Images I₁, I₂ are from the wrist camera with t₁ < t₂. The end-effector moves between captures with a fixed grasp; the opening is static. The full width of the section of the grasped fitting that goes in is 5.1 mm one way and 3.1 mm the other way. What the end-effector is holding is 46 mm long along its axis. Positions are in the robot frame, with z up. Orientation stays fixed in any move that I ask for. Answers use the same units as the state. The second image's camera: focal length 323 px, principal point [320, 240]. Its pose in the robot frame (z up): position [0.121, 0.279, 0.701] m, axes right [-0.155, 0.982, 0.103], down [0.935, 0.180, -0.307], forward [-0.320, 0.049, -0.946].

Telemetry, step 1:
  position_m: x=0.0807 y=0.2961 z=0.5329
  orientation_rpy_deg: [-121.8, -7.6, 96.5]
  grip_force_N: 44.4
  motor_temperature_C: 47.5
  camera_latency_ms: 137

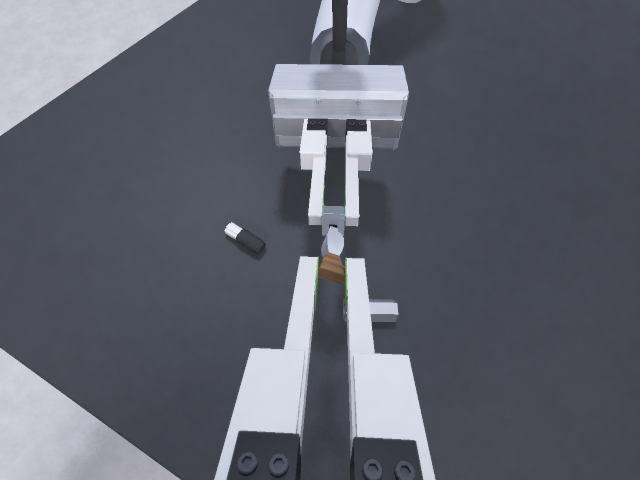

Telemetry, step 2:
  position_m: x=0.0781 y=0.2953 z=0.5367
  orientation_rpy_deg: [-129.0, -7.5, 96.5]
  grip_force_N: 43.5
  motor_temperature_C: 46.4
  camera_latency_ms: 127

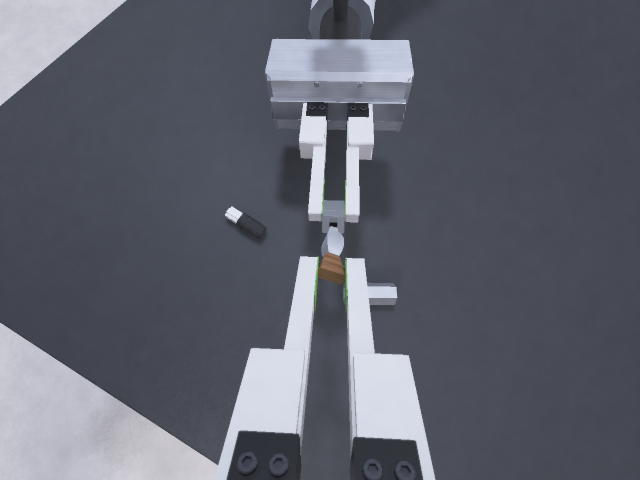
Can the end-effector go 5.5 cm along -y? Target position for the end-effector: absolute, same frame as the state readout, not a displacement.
x=0.0781 y=0.2403 z=0.5367

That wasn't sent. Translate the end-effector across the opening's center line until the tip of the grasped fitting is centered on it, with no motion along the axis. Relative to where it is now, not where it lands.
x=0.0021 y=0.0004 z=-0.0027

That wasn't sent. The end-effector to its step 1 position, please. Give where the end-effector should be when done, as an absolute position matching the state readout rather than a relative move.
x=0.0807 y=0.2961 z=0.5329

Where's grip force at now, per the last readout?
43.5 N
